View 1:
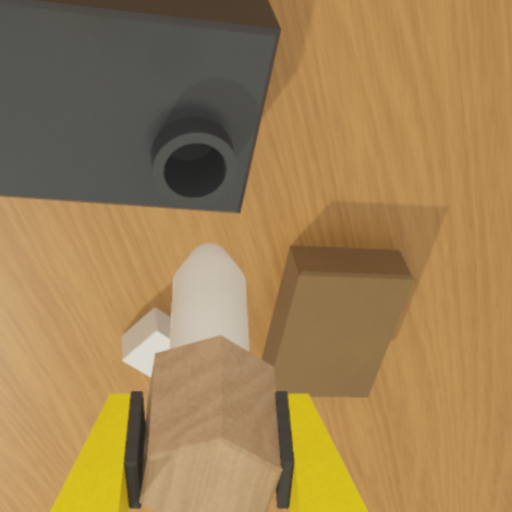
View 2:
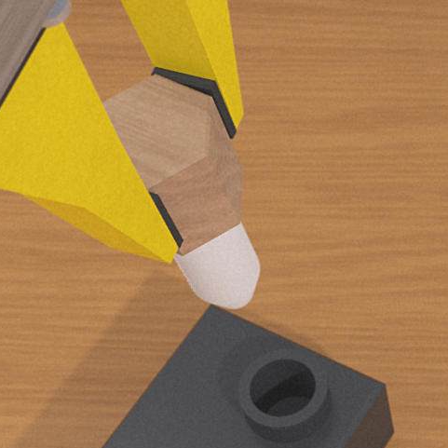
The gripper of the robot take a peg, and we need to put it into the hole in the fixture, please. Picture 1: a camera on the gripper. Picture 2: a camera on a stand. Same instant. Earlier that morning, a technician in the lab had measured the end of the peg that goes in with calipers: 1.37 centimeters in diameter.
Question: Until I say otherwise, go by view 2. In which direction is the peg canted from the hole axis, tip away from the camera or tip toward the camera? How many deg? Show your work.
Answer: Tip at [235, 292]
50 mm back along its center line: [158, 146]
If it were straight, that would be at [175, 120]
The difference has a component of 19.1 px toward the camera
At about 4.58 px/mm, that's 19.1 / 4.58 = 4.2 mm
Its rear end leans asin(4.2 / 50) = 5° that way, so its tip points away from the camera
Answer: Away, 5°
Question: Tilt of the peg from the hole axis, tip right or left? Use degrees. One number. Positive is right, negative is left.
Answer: 4
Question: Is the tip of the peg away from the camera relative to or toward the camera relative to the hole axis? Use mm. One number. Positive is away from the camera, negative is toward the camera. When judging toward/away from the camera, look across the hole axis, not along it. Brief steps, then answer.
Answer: View 2: tip at [235, 292], hole at [282, 387]
View 1: tip at [209, 258], hole at [195, 171]
Let g be the gap along the axis, d the offset away from view 2's camera, and s the offset to the right in view 2
s ≈ -3.1 mm
In view 2 it looks 20.6 mm out along the axis: 0.52 g + 0.85 d + 0.01 s = 20.6
In view 1 it looks 17.0 mm out along the axis: 0.53 g - 0.43 d + 0.73 s = 17.0
Solving: g = 37.4 mm, d = 1.4 mm
Answer: 1.4
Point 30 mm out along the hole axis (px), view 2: [258, 312]
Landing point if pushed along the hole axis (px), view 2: [267, 387]
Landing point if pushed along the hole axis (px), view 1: [190, 159]
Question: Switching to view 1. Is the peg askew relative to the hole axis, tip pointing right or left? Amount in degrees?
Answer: Right, 6°
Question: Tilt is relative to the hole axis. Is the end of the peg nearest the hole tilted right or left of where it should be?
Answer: right
